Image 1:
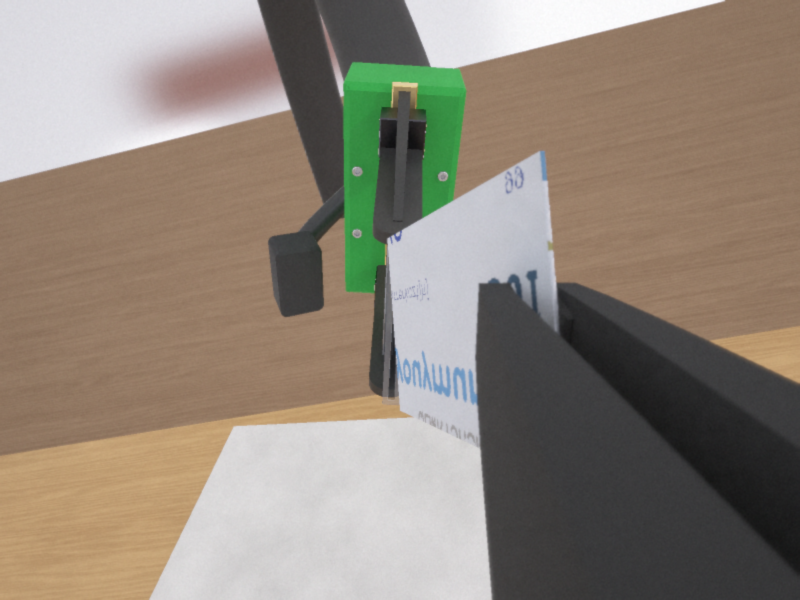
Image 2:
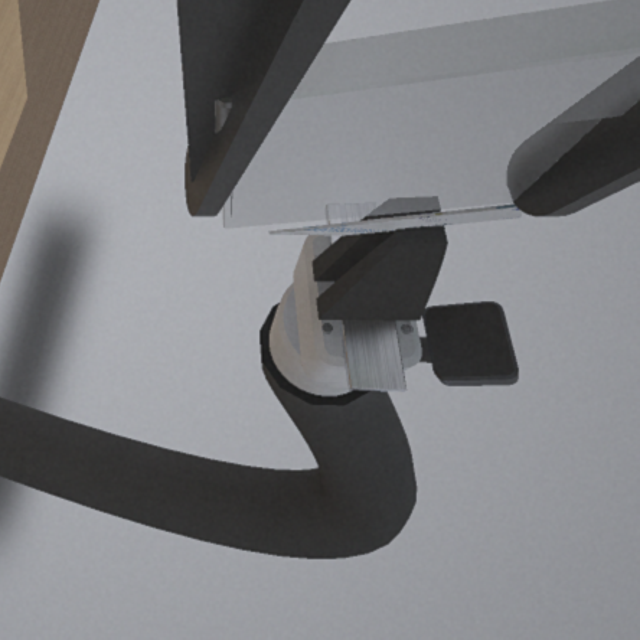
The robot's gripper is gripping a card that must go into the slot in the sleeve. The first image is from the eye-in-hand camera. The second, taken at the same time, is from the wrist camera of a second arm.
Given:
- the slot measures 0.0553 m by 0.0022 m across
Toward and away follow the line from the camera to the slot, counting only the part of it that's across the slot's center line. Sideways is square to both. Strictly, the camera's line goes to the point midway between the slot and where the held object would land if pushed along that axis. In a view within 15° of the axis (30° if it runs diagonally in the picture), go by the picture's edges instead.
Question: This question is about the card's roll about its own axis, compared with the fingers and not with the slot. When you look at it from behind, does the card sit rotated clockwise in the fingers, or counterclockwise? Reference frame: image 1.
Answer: counterclockwise
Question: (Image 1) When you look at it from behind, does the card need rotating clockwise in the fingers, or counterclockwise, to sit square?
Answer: clockwise
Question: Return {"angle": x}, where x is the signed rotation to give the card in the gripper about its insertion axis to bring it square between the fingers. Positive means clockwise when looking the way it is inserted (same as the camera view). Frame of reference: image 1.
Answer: {"angle": 4}
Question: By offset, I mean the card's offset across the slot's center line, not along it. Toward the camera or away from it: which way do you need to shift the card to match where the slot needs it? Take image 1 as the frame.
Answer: Away
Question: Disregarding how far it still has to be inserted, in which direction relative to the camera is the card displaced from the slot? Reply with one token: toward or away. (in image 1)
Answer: toward
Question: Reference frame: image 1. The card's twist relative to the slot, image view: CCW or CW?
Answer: CCW
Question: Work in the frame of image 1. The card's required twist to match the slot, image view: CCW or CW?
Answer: CW
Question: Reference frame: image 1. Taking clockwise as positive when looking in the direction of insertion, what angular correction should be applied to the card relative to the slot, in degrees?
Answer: 4°
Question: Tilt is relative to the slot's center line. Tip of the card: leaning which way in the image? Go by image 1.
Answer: Left
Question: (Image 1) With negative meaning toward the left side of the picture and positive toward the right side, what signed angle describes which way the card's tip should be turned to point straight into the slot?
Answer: +17°
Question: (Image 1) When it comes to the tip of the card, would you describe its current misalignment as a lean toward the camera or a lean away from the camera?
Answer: Away
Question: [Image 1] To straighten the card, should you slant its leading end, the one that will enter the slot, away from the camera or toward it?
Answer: toward
